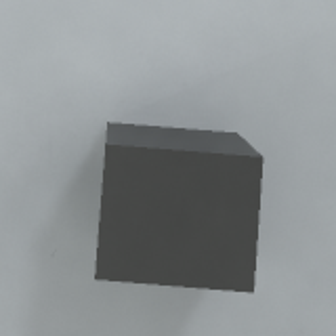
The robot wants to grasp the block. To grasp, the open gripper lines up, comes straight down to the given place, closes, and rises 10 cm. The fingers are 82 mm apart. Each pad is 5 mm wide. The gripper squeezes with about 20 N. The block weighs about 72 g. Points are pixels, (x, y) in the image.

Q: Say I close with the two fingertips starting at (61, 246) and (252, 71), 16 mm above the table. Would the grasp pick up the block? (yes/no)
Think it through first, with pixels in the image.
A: Way in: clear.
The fingers overlap it by 33 mm from their tips.
They meet a corner or a slope.
That's too steep for friction to hold.
Answer: no
